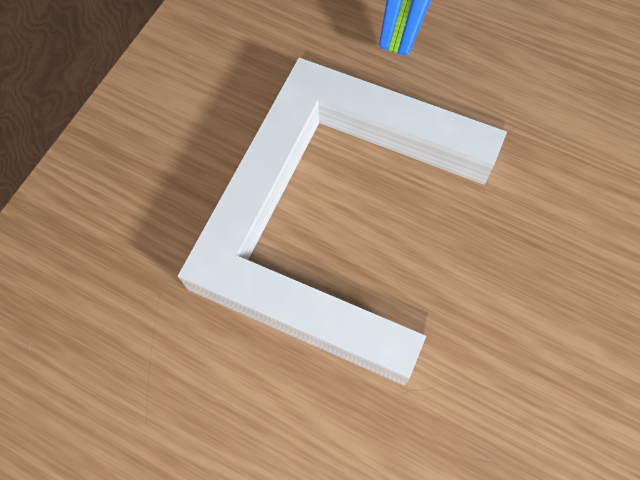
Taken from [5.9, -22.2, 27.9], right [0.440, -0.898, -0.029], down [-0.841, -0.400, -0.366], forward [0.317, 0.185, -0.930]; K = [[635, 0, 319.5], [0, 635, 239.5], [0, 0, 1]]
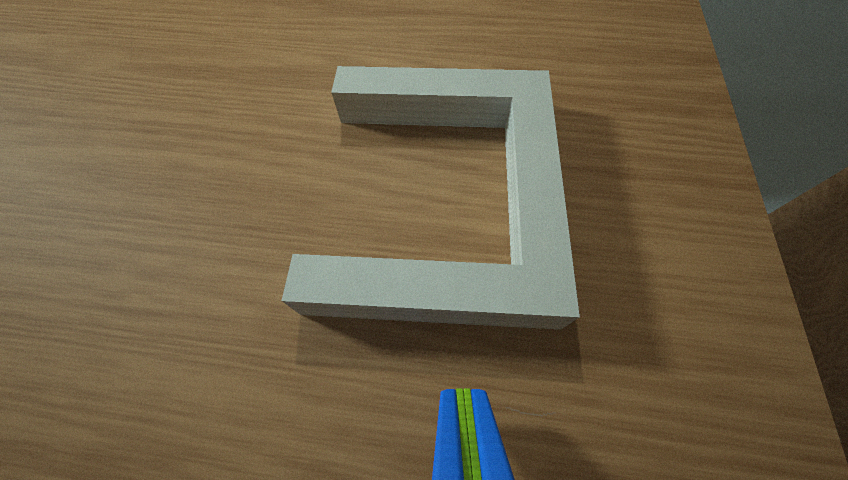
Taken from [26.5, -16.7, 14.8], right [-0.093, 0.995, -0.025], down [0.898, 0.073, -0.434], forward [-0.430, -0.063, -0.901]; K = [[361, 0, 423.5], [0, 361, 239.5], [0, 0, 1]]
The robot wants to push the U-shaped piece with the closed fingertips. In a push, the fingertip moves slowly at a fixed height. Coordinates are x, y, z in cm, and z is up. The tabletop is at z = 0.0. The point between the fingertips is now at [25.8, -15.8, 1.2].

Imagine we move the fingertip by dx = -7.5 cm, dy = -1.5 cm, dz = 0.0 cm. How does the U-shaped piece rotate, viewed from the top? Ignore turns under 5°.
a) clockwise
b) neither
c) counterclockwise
a
